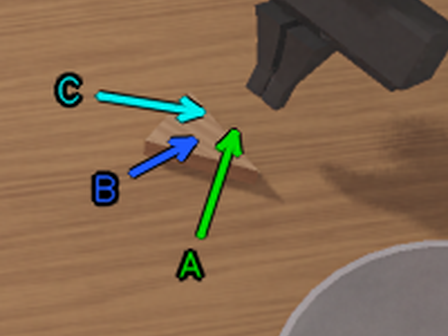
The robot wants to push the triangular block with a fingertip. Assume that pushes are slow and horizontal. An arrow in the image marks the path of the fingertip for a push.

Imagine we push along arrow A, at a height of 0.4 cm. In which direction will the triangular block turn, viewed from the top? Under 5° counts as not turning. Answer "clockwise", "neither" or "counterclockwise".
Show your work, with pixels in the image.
The push goes from (200, 235) to (234, 133).
In the image, it goes mostly up.
The center of mass is at (196, 140).
The push's line passes right of the center of mass.
Pushing up, right of the center of mass, turns it counterclockwise.
Answer: counterclockwise
